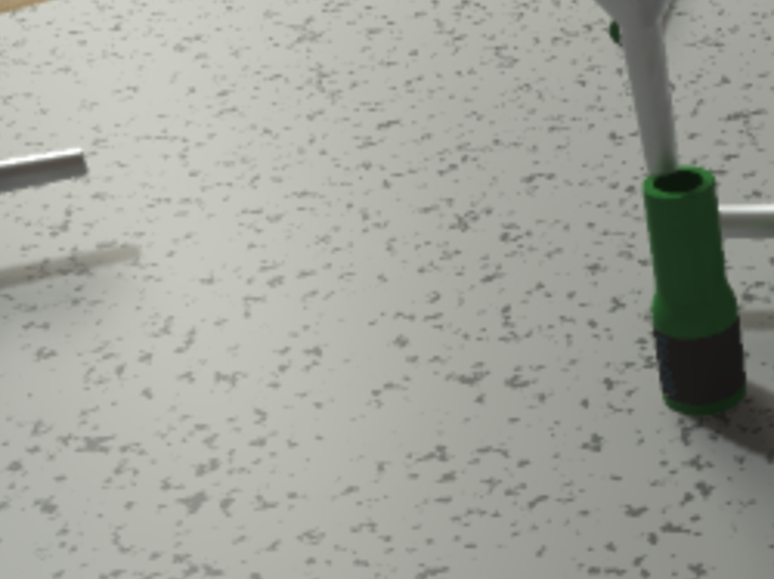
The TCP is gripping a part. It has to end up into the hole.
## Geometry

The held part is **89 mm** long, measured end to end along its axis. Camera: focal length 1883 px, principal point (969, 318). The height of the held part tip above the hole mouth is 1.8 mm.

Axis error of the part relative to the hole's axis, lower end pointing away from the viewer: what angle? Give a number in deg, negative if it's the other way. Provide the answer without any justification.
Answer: 1
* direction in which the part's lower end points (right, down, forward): [0.05, 0.84, 0.54]
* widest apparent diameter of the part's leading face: 34 px
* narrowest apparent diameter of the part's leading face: 15 px
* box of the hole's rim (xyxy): [653, 170, 703, 193]
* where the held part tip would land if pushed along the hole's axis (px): (664, 173)
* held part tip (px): (663, 167)
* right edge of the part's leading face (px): (680, 165)
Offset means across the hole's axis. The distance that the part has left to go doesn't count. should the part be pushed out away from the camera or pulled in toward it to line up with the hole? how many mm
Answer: pulled in toward the camera, 6.3 mm
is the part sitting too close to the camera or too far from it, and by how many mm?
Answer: too far from the camera, 6.3 mm
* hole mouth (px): (678, 181)
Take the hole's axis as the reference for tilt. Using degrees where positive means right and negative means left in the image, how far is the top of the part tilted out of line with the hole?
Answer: -2°
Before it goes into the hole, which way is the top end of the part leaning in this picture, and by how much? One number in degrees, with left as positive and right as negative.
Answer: 2°
